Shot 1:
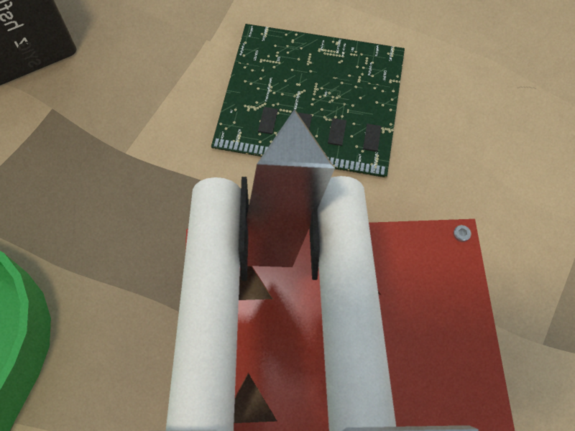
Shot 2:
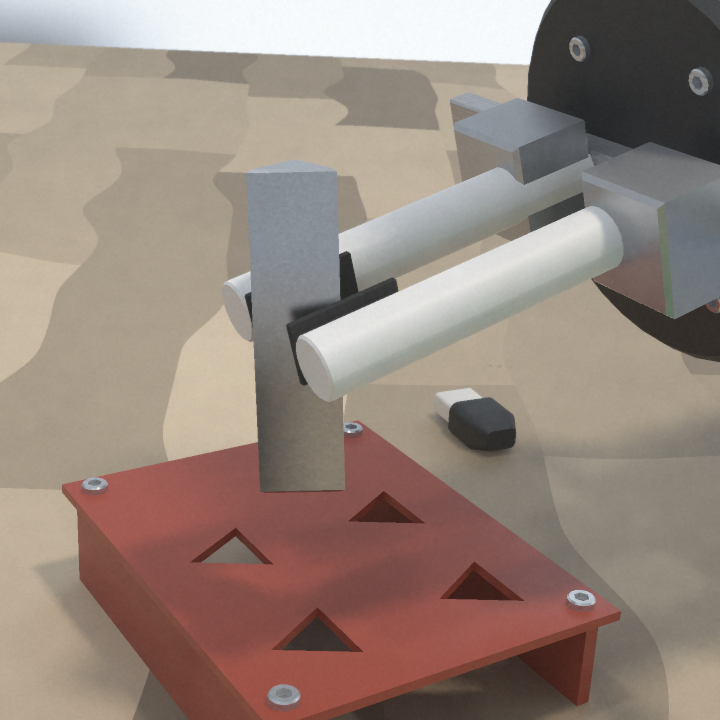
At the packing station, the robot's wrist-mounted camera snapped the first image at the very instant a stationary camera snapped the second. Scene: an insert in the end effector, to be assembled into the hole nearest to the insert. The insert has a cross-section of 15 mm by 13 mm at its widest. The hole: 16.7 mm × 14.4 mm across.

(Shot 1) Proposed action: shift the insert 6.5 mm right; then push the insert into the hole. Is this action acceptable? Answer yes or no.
No. That move goes the wrong way. Tilt the insert's tail end 7° left, pivoting on its leading end. Move the insert 6.5 mm left. Then push it straight in.
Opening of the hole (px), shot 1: [246, 285]
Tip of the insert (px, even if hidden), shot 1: [265, 252]
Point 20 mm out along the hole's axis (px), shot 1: [243, 264]
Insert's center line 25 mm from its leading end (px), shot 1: [275, 214]
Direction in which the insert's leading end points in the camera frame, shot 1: [-0.14, 0.41, 0.90]
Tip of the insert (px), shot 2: [303, 484]
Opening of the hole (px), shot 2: [317, 635]
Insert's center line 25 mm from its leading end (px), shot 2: [298, 350]
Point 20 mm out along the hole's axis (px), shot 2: [321, 540]
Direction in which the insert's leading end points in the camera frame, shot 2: [0.02, 0.96, 0.27]
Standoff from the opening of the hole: 28.1 mm
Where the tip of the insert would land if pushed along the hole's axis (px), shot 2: [298, 618]
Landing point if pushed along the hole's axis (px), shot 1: [267, 283]
